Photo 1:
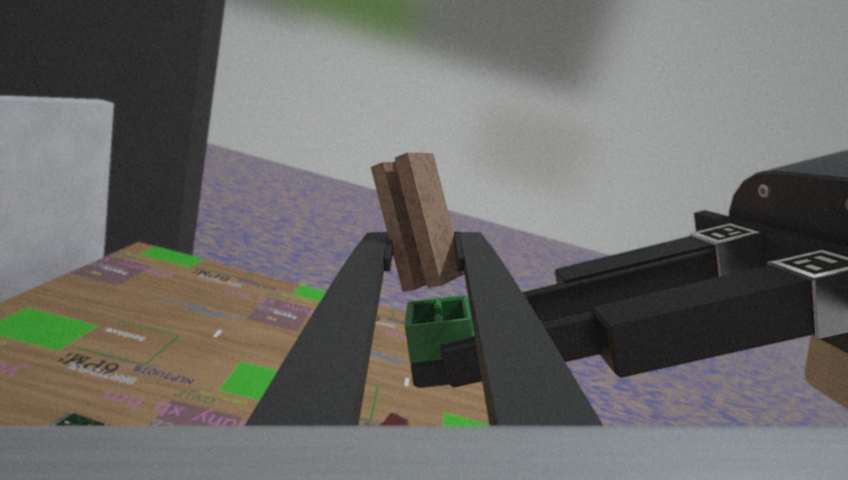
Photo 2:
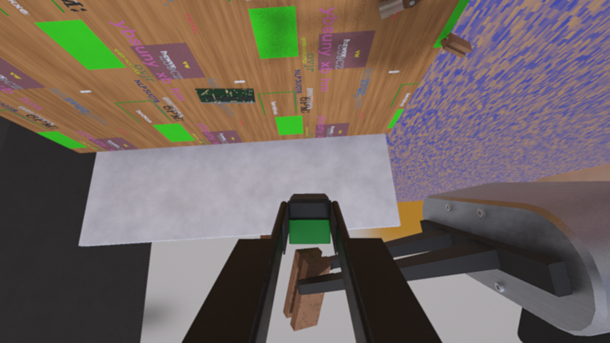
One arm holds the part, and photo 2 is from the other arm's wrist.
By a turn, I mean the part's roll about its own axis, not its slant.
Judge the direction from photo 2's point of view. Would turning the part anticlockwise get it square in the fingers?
no
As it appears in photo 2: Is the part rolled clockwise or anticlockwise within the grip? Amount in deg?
anticlockwise, 33 degrees
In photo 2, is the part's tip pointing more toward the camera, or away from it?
toward
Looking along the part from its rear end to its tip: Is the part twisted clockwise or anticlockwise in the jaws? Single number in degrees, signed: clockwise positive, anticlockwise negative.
33
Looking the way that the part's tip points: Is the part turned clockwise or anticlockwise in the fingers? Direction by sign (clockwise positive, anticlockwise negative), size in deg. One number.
33
